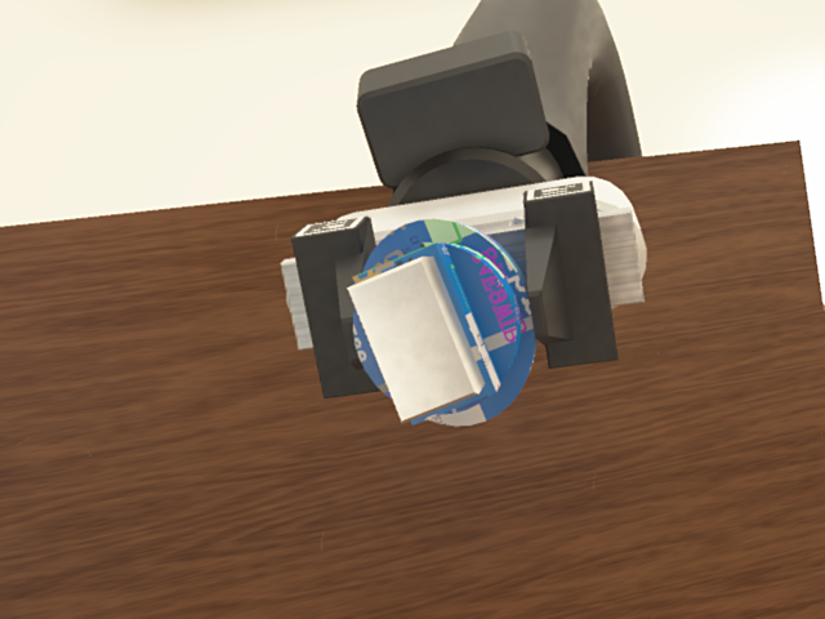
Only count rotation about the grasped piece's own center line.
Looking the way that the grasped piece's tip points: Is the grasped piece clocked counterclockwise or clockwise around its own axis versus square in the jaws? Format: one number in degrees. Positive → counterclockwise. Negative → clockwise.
-14
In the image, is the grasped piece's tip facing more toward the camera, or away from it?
toward
